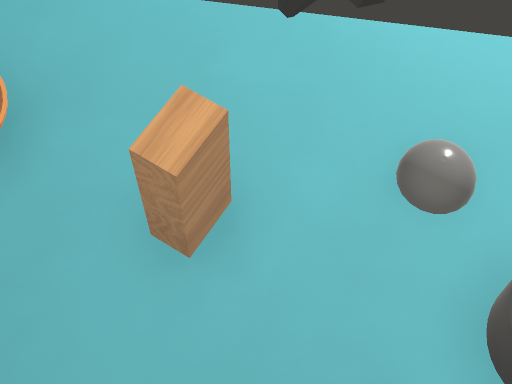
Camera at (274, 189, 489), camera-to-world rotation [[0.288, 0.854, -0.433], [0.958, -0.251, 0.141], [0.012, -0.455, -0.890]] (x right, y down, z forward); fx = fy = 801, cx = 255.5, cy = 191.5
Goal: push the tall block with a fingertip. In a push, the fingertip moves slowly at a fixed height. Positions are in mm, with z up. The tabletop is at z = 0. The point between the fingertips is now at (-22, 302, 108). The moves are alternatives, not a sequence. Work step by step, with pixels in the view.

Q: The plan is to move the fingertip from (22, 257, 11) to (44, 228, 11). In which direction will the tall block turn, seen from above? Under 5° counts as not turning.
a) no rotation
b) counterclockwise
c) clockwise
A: Center of mass: (185, 178)
Path: (235, 170) to (203, 208)
Looking along the push, its line passes 6 mm left of the center of mass.
Pushing on the left turns it clockwise.
Answer: c

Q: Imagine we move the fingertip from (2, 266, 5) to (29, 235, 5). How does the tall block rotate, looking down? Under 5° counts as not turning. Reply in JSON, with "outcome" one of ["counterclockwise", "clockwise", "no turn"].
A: Center of mass: (185, 178)
Path: (240, 146) to (208, 190)
The line of the push goes through the center of mass.
That leaves almost no lever to turn it.
Answer: {"outcome": "no turn"}

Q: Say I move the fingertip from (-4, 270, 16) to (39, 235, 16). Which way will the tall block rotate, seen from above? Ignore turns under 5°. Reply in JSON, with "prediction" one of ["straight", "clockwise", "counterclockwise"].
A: Center of mass: (185, 178)
Path: (243, 129) to (211, 196)
Looking along the push, its line passes 10 mm left of the center of mass.
Pushing on the left turns it clockwise.
Answer: {"prediction": "clockwise"}
